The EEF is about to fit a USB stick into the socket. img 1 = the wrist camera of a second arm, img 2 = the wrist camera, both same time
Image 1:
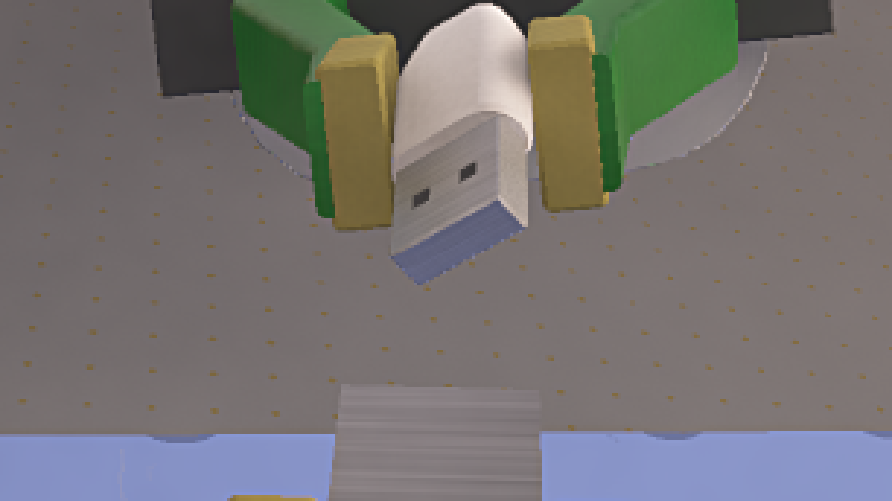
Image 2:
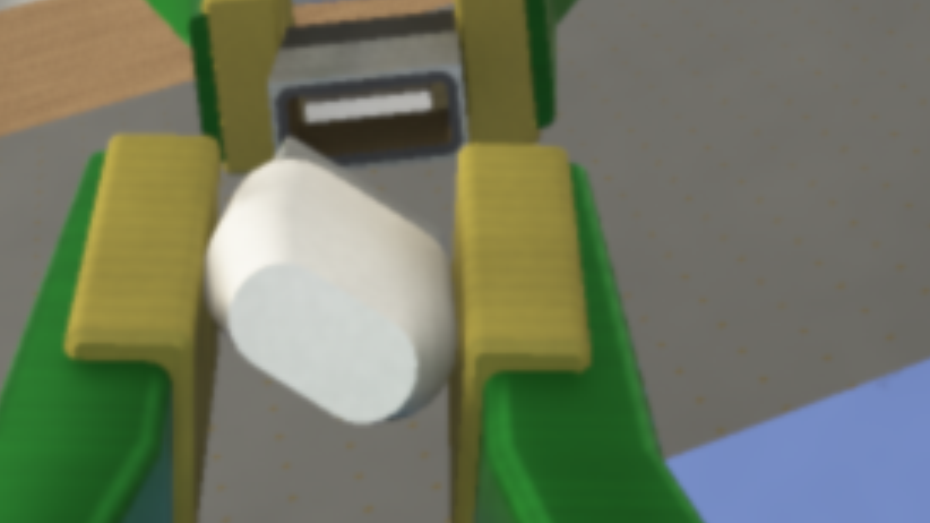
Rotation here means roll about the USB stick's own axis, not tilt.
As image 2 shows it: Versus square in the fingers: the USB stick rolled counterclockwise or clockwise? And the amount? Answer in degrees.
30 deg clockwise
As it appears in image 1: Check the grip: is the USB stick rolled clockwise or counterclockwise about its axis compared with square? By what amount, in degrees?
30 deg counterclockwise
